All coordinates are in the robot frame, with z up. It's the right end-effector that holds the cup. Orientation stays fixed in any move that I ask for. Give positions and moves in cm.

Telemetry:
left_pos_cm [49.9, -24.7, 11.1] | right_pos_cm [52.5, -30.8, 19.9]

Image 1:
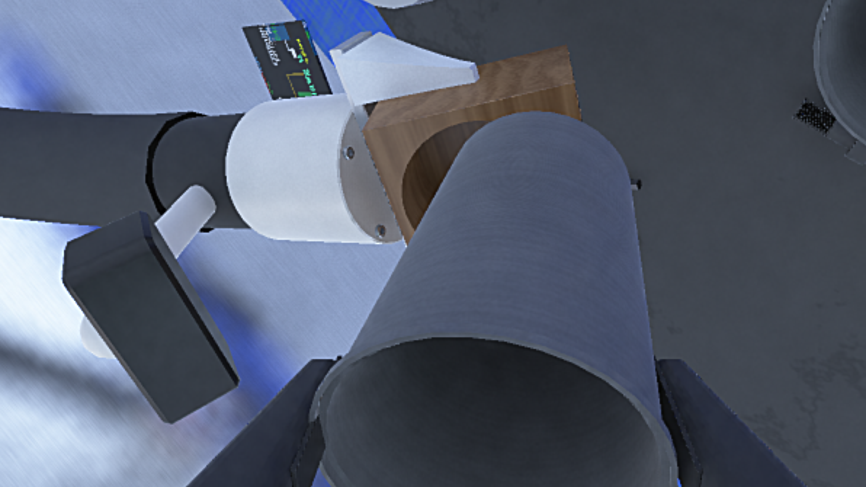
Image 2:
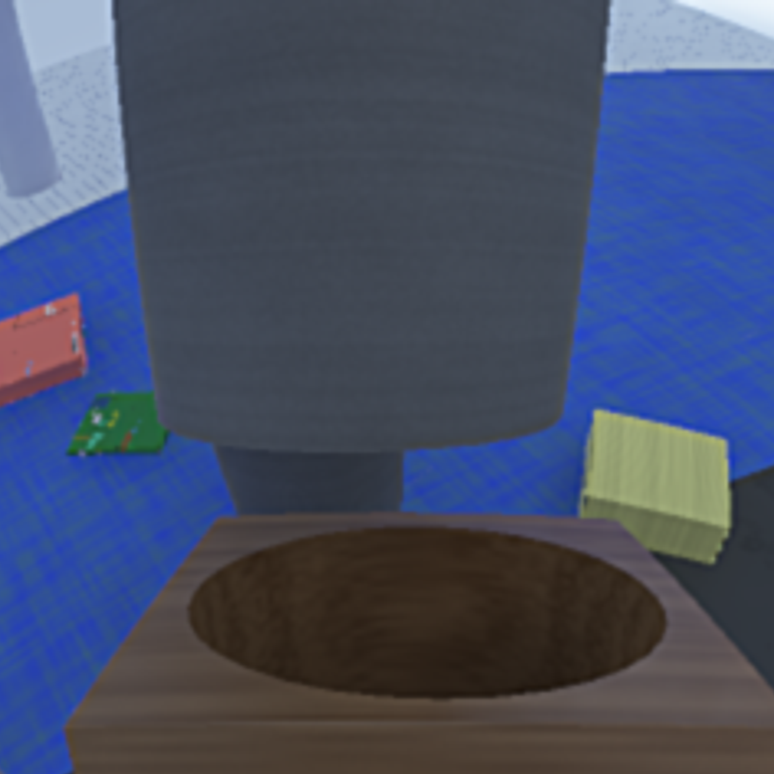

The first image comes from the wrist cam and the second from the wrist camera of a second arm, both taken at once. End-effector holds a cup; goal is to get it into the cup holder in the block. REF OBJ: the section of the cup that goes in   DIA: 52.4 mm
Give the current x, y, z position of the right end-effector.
[52.5, -30.8, 19.9]
